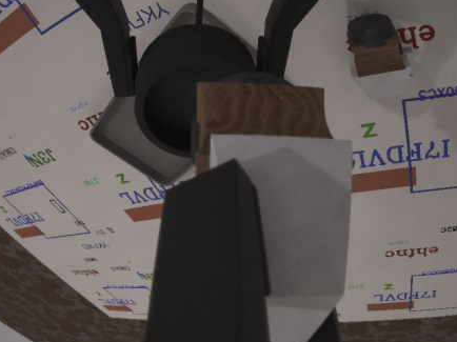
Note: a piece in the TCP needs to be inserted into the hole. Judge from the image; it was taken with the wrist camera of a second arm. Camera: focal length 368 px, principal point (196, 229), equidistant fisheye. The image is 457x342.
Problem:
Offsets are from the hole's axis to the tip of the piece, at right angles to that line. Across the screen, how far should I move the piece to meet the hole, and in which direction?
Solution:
15.0 mm to the left
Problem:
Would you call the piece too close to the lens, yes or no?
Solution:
Yes
